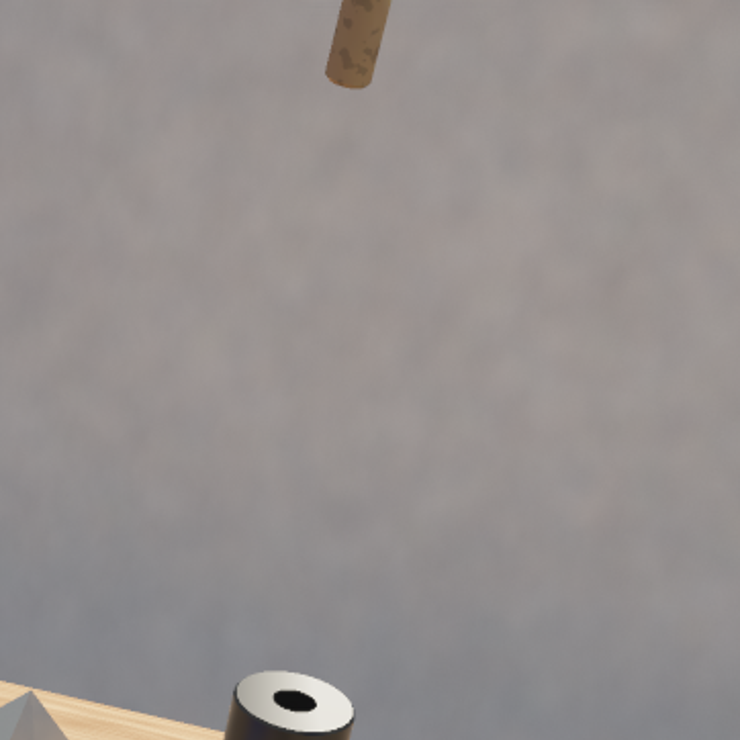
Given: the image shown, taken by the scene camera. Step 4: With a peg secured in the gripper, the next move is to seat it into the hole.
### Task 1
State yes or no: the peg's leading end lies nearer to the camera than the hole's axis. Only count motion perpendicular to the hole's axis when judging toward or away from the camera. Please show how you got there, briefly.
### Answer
Tip at (346, 82), hole at (294, 700)
Gap along the axis ≈ 83.8 mm
Pushed straight in, it lands at (225, 668)
Its miss has a component of 17.4 px further from the camera
Scale that way ≈ 3.38 px/mm
Offset = 17.4 / 3.38 = 5.1 mm
So: no
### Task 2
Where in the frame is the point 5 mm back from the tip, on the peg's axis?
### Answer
(356, 43)
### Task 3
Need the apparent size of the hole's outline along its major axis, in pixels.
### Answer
45
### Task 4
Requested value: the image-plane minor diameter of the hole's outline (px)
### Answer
21
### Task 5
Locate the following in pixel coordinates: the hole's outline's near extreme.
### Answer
(292, 711)
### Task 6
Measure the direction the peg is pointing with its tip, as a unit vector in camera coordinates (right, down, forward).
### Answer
[-0.20, 0.85, 0.50]
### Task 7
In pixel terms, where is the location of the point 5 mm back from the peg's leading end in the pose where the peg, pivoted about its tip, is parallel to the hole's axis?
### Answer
(355, 42)
